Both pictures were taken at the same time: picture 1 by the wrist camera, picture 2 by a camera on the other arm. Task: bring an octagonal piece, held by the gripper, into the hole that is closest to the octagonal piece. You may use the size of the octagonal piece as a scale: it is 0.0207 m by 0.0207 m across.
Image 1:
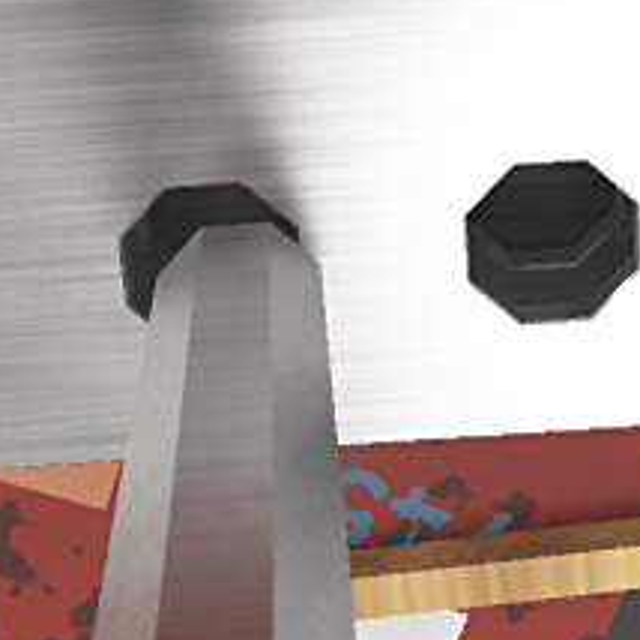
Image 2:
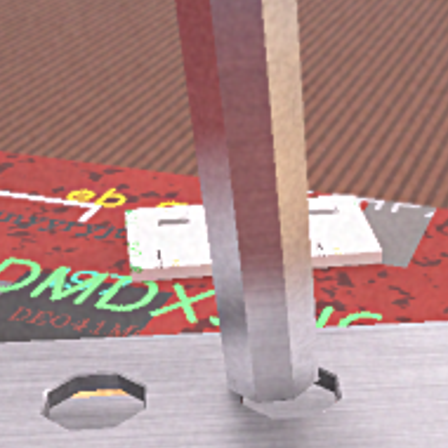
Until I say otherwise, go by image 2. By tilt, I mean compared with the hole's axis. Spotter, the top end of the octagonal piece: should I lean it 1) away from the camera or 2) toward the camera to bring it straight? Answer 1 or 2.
1
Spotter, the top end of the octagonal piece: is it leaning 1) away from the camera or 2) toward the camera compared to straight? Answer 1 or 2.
2
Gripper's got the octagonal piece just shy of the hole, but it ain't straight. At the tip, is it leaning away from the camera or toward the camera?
Away
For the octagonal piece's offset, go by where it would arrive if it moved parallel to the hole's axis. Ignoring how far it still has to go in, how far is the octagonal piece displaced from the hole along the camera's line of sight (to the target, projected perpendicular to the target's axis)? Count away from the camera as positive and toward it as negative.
+4 mm
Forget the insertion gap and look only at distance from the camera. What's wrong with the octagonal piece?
Too far from the camera.
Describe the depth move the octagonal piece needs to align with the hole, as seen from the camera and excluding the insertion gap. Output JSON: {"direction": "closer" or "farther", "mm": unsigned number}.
{"direction": "closer", "mm": 4}
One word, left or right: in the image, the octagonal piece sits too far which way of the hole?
left
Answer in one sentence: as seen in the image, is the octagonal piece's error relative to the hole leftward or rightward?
Its error is leftward.
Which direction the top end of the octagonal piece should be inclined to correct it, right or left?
It should be inclined to the right.
